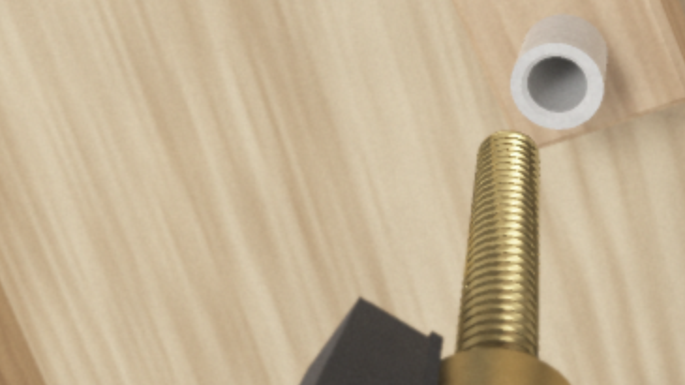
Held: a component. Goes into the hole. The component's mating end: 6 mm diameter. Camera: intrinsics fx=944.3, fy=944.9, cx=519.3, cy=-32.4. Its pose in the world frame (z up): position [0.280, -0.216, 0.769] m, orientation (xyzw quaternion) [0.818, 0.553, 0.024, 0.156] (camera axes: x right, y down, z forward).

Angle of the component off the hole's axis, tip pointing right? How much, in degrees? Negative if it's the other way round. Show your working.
Tip at (508, 155)
20 mm back along its center line: (499, 314)
If it were straight, that would be at (468, 285)
The difference has a component of 36.9 px right
At about 13.74 px/mm, that's 36.9 / 13.74 = 2.7 mm
Its back end leans asin(2.7 / 20) = 8° that way, so its tip points left
Answer: -8
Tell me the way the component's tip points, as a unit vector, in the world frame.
[-0.15, -0.05, -0.99]
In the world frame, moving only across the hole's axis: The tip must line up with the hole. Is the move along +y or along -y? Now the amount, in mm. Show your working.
Move right ≈ 2.9 mm, along [0.60, 0.80, 0.00]
Move farther from the camera ≈ 0.8 mm, along [0.80, -0.60, 0.00]
y: 2.9 × 0.8 + 0.8 × -0.6 = 1.8 mm
Answer: 1.8 mm +y
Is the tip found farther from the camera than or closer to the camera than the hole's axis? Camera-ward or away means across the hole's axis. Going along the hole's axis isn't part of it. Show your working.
Tip at (508, 155), hole at (556, 86)
Gap along the axis ≈ 19.6 mm
Pushed straight in, it lands at (533, 73)
Its miss has a component of 6.9 px closer to the camera
Scale that way ≈ 8.17 px/mm
Offset = 6.9 / 8.17 = 0.8 mm
Answer: closer
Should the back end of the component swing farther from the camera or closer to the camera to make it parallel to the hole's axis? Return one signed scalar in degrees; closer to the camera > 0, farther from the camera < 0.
5
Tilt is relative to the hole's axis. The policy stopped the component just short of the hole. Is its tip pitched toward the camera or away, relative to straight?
Its tip is pitched toward the camera.
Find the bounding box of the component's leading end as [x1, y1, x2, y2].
[477, 129, 539, 181]
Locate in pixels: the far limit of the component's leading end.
(501, 180)
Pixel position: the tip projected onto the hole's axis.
(536, 171)
